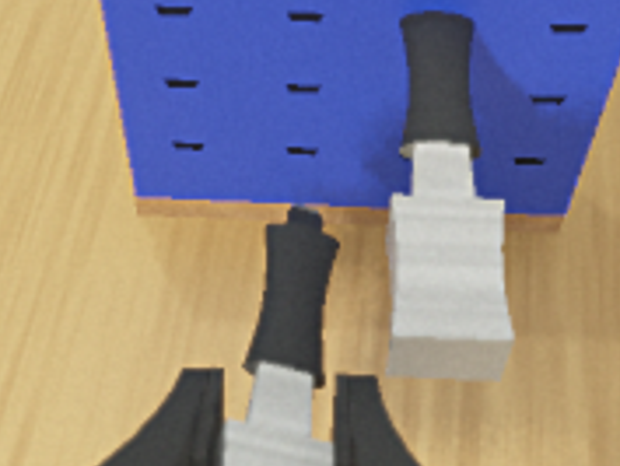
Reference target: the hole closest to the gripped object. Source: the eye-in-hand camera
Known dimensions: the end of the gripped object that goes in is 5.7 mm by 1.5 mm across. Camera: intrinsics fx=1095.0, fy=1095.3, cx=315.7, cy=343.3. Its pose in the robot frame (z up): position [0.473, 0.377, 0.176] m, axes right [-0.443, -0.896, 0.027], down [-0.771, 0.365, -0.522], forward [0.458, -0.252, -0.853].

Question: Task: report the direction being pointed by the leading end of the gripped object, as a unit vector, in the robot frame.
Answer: [0.85, -0.52, -0.12]
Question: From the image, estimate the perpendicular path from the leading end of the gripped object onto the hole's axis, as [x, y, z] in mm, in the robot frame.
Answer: [0.6, 1.2, -0.6]
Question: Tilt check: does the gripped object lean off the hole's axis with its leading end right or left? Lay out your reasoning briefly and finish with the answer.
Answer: Leading end at (305, 208)
30 mm back along its center line: (285, 366)
If it were straight, that would be at (297, 381)
The difference has a component of 12.4 px left
At about 7.37 px/mm, that's 12.4 / 7.37 = 1.7 mm
Its back end leans asin(1.7 / 30) = 3° that way, so its leading end points right
=> Right
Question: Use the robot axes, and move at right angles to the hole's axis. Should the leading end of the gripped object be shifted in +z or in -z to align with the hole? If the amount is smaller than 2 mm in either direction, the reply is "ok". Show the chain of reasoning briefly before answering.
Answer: Move right ≈ -1.3 mm, along [-0.47, -0.88, -0.02]
Move away from the camera ≈ 0.7 mm, along [0.01, 0.02, -1.00]
z: -1.3 × -0.02 + 0.7 × -1.0 = -0.7 mm
=> ok
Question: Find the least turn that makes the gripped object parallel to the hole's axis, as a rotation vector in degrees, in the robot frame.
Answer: [-3, -6, 3]
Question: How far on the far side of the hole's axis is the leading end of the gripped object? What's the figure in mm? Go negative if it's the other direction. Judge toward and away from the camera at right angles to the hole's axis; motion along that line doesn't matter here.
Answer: -0.7
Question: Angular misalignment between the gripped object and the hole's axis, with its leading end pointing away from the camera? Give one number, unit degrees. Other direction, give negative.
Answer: 7
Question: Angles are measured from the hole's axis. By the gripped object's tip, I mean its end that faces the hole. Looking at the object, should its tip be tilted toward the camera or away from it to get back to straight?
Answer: toward
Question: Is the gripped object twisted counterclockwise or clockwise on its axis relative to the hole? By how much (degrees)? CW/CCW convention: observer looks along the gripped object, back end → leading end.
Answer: Unclear from this view: probably between 25° clockwise and 8° counterclockwise. A closer look or another angle would help.
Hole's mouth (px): (303, 89)
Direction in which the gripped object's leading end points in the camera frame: [0.09, -0.78, 0.62]
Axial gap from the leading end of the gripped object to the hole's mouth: 25.3 mm
